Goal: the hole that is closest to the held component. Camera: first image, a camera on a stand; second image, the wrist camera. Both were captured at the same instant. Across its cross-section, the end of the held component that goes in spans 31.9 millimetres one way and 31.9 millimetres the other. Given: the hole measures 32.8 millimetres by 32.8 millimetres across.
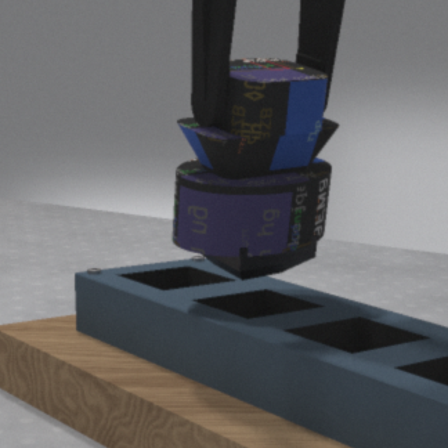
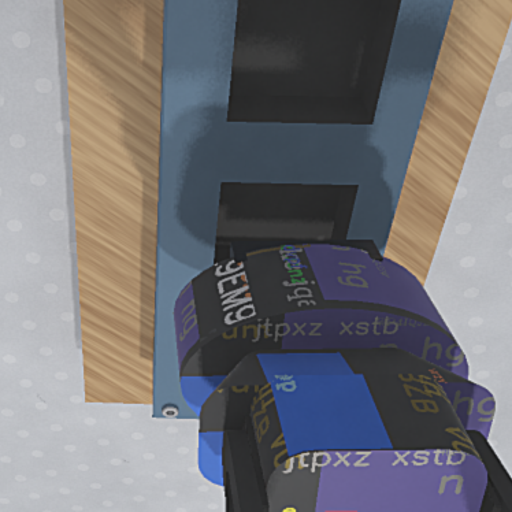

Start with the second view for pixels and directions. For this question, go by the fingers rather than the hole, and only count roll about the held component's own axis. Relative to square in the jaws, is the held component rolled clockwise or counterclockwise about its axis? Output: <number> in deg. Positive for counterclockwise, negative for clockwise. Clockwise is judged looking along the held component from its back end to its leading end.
1

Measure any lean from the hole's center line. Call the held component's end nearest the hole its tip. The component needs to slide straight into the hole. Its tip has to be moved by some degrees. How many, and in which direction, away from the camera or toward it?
9 degrees, toward the camera.

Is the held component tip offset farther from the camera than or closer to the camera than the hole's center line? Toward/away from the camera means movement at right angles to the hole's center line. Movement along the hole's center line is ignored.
Farther

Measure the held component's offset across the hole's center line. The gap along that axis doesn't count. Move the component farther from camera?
No

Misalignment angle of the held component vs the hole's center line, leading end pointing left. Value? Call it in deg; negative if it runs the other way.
5

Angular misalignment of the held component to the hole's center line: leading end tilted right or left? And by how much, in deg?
5° left

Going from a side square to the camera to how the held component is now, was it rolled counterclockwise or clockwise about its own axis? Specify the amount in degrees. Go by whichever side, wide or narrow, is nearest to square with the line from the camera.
20° clockwise
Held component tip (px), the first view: (247, 268)
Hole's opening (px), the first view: (257, 303)
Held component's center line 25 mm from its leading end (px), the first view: (253, 197)
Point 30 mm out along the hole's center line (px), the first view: (259, 214)
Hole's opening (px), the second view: (281, 234)
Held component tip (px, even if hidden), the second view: (289, 280)
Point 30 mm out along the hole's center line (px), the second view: (299, 326)
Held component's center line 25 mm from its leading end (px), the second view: (312, 348)
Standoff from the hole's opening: 11 mm
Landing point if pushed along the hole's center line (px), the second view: (283, 248)
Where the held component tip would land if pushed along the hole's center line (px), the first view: (246, 300)

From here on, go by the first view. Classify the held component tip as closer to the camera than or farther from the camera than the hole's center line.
Farther

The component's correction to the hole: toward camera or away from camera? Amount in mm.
Toward camera, 3 mm.
